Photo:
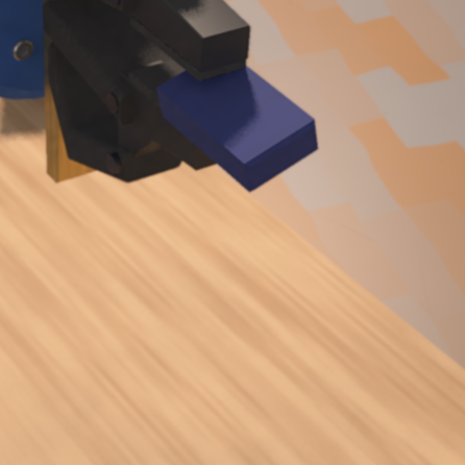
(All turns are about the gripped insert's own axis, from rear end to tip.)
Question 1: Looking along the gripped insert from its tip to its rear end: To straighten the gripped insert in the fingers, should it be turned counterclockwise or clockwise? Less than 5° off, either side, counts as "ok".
Clockwise
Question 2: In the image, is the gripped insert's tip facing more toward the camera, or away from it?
Toward
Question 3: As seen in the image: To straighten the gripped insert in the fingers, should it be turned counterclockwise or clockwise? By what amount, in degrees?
Clockwise, 16°
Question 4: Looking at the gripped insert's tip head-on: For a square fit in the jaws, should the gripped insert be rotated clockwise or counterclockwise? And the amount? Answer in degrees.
Clockwise, 16°
